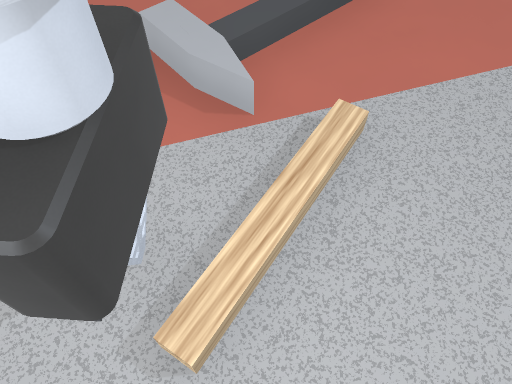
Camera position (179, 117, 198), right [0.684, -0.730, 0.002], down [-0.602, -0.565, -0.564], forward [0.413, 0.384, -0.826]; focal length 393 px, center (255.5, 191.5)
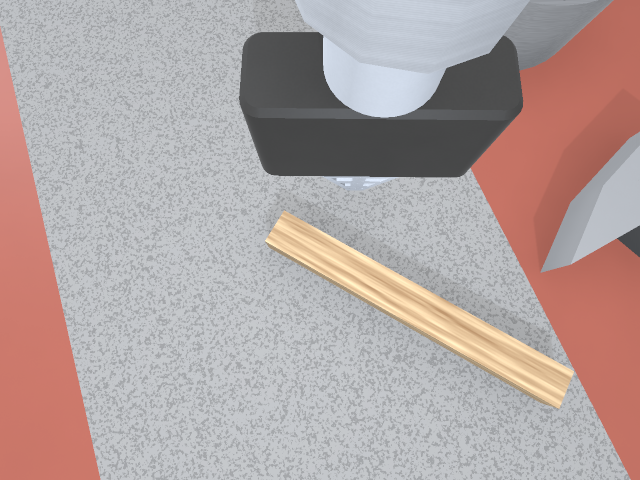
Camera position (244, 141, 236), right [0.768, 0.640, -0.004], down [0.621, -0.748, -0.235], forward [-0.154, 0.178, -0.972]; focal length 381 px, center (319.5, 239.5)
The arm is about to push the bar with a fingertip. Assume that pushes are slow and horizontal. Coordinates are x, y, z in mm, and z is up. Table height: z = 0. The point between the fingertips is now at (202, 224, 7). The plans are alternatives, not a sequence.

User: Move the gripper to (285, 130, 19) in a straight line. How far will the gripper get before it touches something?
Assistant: About 37 mm

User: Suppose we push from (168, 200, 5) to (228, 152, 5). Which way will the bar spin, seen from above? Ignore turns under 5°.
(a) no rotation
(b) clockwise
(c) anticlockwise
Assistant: c

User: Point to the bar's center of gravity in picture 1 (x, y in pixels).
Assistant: (280, 211)

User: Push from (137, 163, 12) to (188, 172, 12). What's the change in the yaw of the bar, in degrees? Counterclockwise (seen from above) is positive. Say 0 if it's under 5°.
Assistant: 0

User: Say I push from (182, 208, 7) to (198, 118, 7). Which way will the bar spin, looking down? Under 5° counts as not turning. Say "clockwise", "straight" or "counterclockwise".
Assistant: counterclockwise

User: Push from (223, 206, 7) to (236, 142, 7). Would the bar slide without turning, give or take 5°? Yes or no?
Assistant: No

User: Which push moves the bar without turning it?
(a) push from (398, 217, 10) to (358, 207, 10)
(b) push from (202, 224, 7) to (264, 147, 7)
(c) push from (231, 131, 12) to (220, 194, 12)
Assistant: (a)
